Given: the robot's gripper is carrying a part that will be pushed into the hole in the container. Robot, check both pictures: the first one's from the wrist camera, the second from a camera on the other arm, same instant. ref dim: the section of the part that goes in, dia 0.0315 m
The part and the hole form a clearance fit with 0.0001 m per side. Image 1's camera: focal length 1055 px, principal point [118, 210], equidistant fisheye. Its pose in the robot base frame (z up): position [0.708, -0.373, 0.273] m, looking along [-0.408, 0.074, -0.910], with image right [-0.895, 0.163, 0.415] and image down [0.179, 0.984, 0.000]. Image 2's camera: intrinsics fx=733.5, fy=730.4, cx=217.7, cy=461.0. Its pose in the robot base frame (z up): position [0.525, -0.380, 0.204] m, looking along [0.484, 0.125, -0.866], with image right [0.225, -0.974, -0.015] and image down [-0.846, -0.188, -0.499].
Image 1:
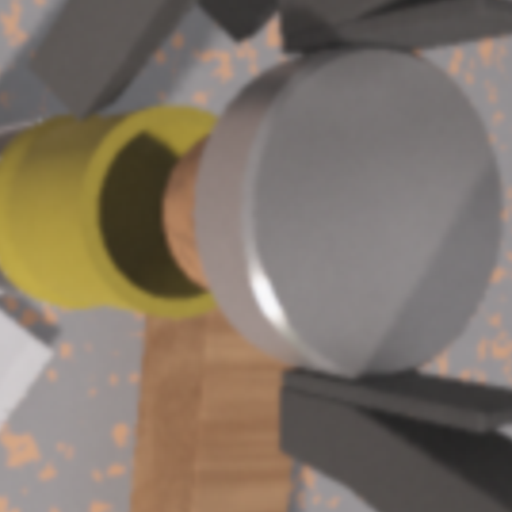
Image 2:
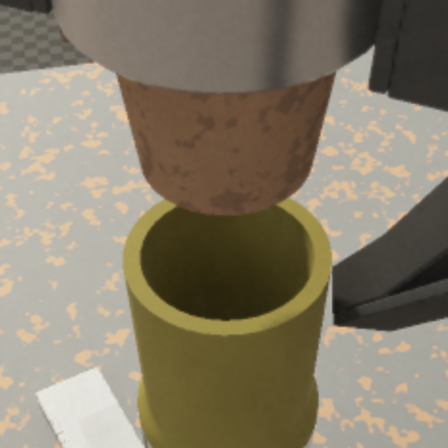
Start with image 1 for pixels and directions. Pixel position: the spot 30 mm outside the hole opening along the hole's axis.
[271, 211]
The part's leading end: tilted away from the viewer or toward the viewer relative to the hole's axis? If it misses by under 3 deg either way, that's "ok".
ok
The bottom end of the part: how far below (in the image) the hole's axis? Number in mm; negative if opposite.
0
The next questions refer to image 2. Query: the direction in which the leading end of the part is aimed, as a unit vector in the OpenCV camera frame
[0.01, 0.50, 0.87]
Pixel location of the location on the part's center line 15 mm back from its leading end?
[225, 62]
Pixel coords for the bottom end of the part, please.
[226, 155]
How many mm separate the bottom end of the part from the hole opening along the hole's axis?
21 mm
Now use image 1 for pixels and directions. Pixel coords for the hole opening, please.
[179, 211]
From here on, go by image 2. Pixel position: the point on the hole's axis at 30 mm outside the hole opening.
[226, 101]
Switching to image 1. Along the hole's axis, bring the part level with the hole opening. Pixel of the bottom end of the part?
[179, 211]
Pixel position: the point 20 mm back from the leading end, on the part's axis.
[311, 211]
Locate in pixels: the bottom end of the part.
[240, 211]
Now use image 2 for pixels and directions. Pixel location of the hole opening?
[227, 253]
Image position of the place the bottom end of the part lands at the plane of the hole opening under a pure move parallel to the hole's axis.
[226, 253]
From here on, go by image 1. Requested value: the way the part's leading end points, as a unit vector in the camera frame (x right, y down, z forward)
[-0.41, 0.00, 0.91]
